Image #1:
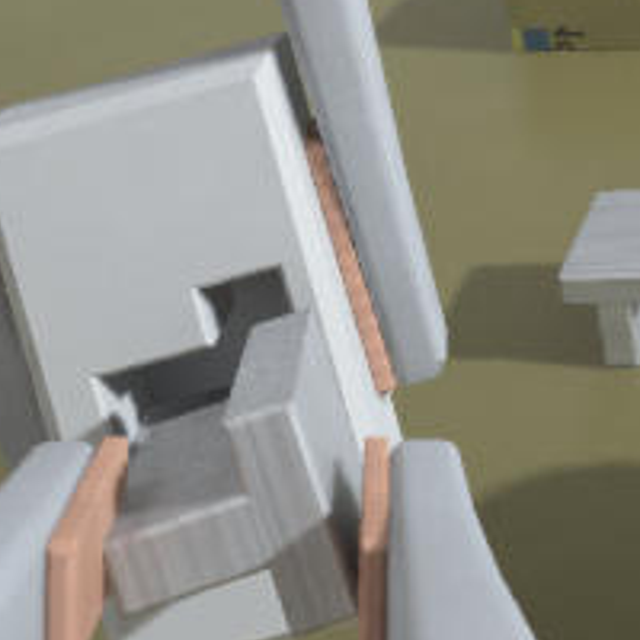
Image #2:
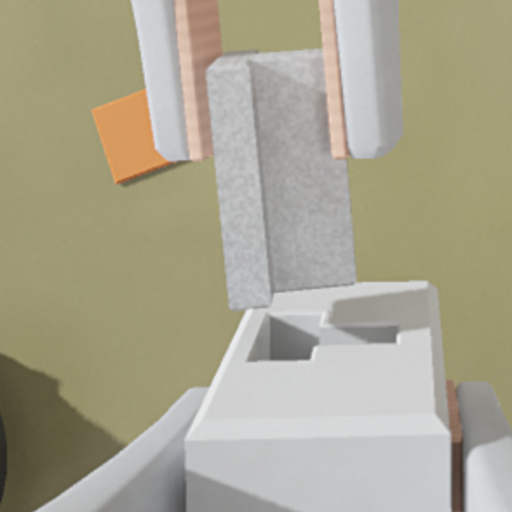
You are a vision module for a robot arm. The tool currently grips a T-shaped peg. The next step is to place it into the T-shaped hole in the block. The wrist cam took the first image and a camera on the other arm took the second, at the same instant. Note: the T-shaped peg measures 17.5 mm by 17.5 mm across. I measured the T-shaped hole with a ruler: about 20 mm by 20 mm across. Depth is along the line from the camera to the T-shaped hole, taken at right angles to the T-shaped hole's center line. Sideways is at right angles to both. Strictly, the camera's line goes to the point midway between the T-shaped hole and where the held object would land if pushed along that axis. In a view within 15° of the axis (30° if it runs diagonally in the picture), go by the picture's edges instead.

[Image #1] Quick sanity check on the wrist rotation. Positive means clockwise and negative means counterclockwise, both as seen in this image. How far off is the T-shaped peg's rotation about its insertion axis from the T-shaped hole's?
-3°

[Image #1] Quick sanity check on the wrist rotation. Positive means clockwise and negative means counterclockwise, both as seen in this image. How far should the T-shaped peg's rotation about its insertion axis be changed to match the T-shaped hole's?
3°

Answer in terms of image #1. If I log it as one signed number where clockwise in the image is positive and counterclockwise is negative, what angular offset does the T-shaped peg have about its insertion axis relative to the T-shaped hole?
-3°

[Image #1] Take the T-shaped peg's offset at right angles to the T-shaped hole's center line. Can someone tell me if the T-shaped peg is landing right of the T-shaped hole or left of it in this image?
It's landing right of it.

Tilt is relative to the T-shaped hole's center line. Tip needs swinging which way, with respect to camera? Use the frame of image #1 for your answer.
Toward the camera.

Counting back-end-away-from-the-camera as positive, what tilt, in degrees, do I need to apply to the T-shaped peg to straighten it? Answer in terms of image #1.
4 degrees

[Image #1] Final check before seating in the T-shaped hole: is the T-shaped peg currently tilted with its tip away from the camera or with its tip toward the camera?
It is tilted with its tip 4° away from the camera.
